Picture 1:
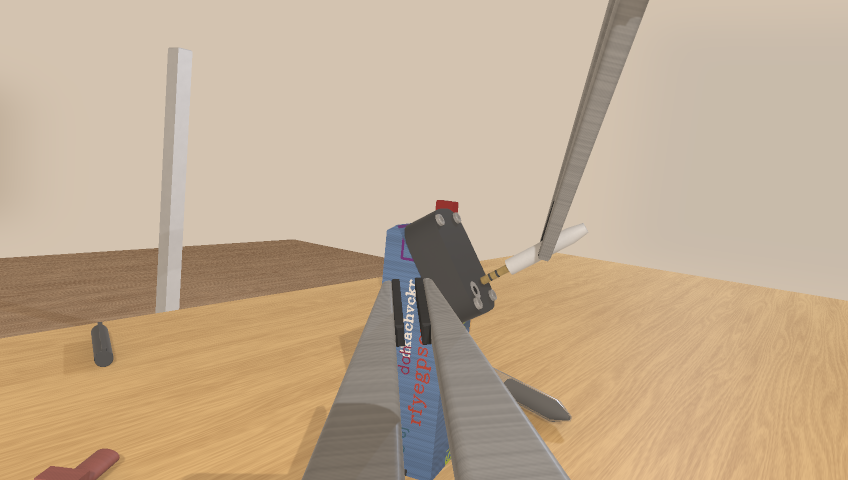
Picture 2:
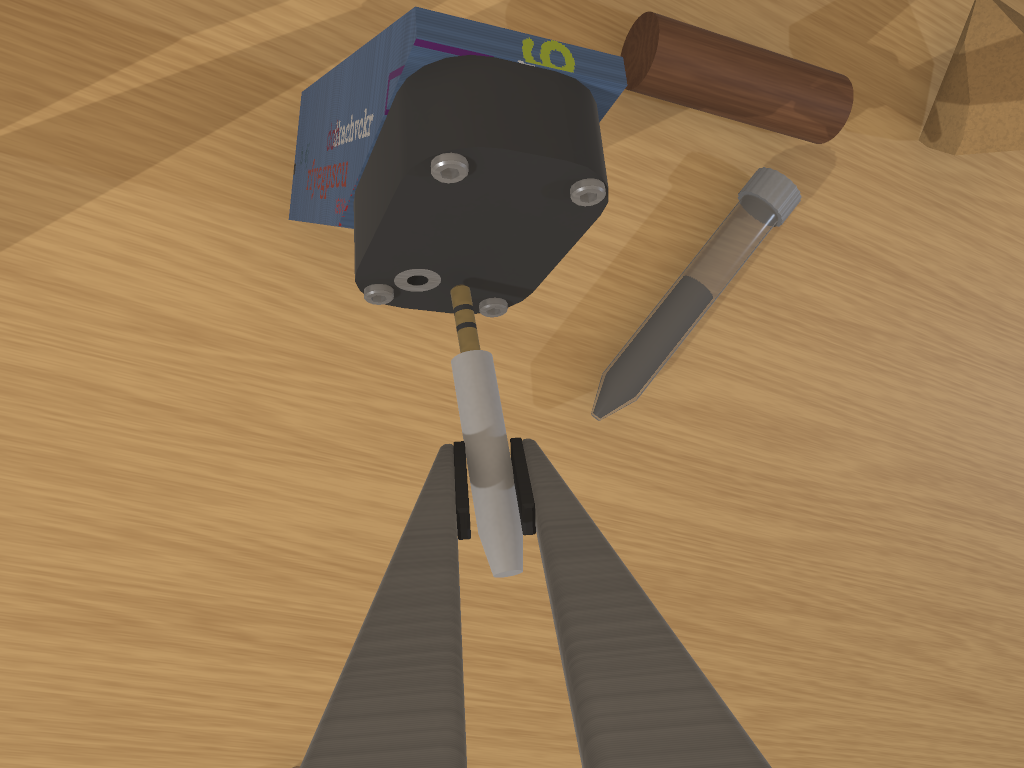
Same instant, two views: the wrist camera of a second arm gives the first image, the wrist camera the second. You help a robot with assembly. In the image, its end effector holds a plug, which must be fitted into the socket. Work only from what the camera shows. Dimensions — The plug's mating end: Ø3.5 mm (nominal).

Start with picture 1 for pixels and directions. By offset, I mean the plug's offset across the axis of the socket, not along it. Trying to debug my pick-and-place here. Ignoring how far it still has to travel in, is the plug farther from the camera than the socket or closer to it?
Farther

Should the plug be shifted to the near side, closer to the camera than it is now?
Yes

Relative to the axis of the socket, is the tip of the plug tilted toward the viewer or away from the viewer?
Toward

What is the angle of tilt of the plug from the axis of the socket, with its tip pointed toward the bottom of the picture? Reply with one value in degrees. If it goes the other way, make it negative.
2.8

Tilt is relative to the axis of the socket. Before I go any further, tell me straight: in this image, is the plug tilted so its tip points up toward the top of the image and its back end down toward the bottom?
No
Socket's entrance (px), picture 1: (475, 290)
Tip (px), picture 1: (481, 281)
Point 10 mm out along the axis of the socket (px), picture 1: (495, 281)
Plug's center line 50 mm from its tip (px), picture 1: (583, 228)
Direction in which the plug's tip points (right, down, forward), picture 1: [-0.83, 0.46, 0.30]
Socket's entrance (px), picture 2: (417, 280)
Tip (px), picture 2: (459, 288)
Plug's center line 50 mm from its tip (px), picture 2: (507, 567)
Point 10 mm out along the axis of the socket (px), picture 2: (419, 331)
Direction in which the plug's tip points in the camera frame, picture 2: [-0.17, -0.91, 0.38]
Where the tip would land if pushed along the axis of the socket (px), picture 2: (459, 279)
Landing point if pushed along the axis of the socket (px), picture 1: (478, 283)

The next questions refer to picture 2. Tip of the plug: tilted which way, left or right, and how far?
5.2° to the left

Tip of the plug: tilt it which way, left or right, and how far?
5.2° to the right
